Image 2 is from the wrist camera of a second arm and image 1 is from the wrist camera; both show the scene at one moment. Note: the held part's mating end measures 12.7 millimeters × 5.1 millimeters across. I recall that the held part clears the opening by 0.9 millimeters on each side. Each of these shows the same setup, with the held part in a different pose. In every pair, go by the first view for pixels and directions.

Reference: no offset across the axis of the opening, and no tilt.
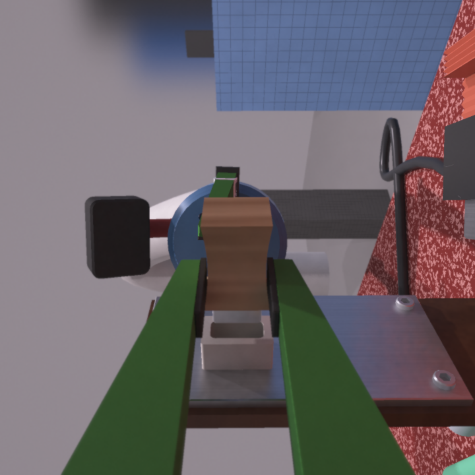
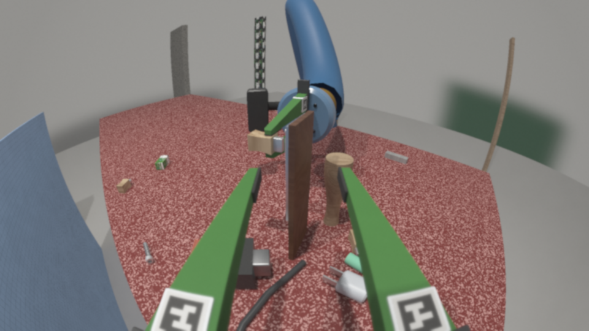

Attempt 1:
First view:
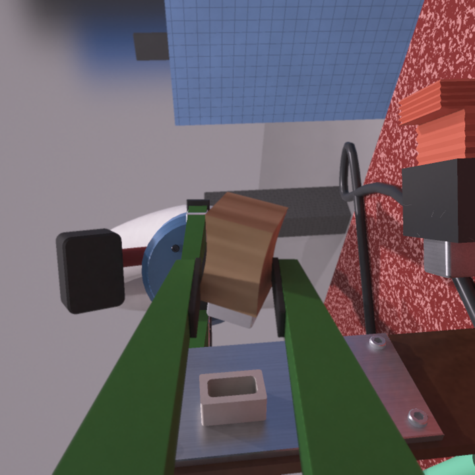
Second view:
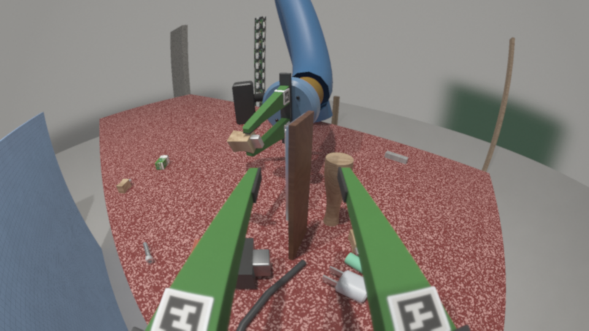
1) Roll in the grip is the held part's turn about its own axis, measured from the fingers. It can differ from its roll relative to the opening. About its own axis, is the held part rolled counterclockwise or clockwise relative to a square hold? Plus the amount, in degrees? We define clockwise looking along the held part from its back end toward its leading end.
19 deg clockwise
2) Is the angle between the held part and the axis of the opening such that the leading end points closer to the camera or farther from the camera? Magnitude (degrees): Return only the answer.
1 deg closer
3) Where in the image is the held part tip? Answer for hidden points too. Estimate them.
(231, 316)
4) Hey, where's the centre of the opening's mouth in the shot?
(232, 386)
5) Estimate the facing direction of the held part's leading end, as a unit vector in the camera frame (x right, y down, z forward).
[-0.13, 0.86, 0.48]

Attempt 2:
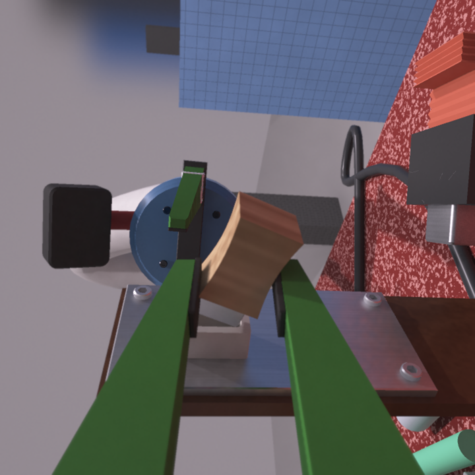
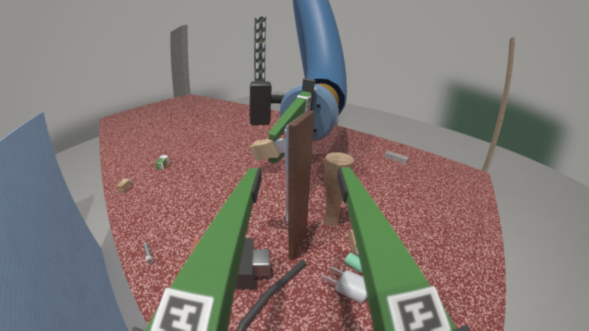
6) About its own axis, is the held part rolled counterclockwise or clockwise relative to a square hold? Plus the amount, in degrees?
0 deg
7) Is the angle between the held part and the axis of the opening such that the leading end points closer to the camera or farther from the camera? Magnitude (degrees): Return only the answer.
2 deg closer
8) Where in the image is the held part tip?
(215, 313)
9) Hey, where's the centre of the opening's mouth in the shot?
(214, 318)
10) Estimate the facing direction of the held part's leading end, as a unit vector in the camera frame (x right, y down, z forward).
[-0.43, 0.80, 0.43]
